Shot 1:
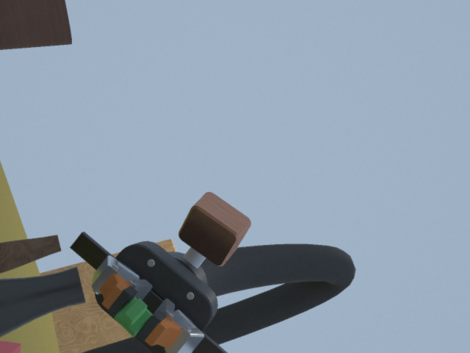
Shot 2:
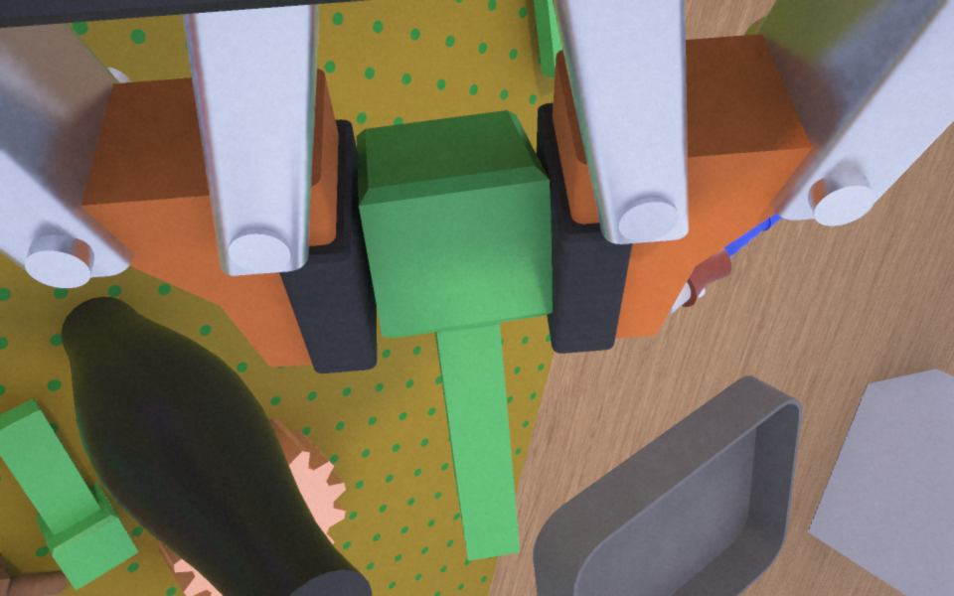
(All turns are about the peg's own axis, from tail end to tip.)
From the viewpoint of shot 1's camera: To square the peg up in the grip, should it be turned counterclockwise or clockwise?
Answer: Counterclockwise
